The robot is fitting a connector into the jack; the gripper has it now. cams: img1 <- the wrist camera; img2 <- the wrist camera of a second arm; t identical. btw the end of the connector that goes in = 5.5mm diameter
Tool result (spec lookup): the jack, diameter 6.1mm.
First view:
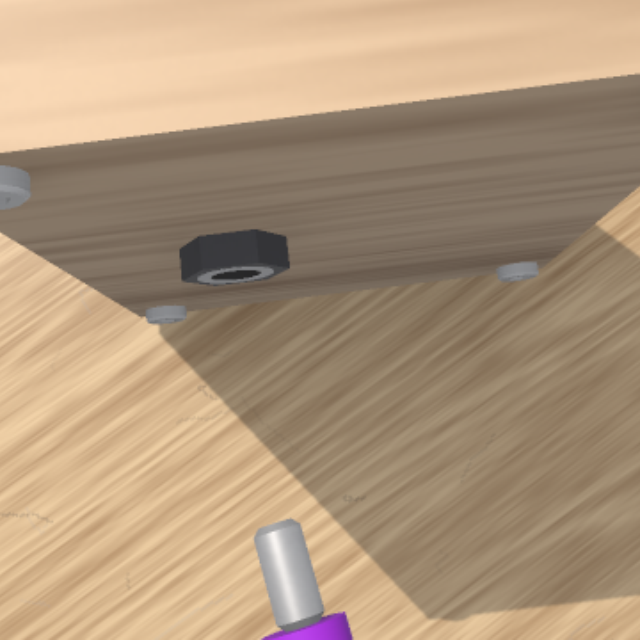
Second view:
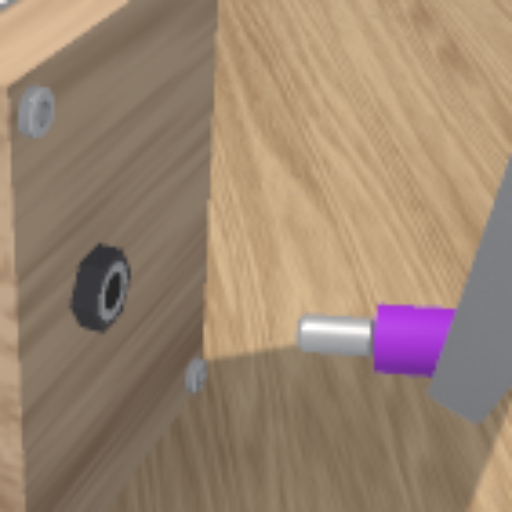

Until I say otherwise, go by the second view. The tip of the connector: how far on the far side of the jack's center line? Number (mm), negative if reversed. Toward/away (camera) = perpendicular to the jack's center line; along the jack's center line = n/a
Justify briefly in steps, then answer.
The second view: tip at (298, 332), jack at (113, 291)
The first view: tip at (274, 523), jack at (235, 275)
Let g be the gap along the axis, d the offset away from the second view's camera, and s the offset downward in the second view
s ≈ -1.0 mm
In the second view it looks 27.2 mm out along the axis: 0.93 g + 0.37 d = 27.2
In the first view it looks 1.6 mm across the axis (right is positive): 0.88 d - 0.48 s = 1.6
Solving: g = 28.7 mm, d = 1.3 mm
So: 1.3

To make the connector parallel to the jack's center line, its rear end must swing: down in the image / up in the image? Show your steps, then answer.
Tip at (298, 332)
10 mm back along its center line: (370, 337)
If it were straight, that would be at (367, 349)
The difference has a component of 12.8 px up in the image
At about 7.11 px/mm, that's 12.8 / 7.11 = 1.8 mm
Its rear end leans asin(1.8 / 10) = 10° that way, so its tip points down in the image
So: down

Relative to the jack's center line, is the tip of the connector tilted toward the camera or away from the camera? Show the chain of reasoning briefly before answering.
If it were straight, the connector would be seen about 76° from end-on
It's seen about 82° from end-on
Its rear end leans 82 - 76 = 6° away from the camera, so its tip points toward the camera
So: toward

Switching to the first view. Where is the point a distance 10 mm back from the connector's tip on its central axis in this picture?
(300, 616)

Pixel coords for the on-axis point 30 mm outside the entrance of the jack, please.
(261, 535)

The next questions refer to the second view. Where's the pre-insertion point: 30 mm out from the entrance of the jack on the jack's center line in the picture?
(302, 340)

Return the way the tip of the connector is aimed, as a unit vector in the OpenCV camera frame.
[-0.94, -0.05, 0.34]

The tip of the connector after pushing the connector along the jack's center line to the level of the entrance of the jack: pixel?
(117, 285)

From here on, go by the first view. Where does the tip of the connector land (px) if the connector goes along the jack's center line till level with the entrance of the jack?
(249, 273)
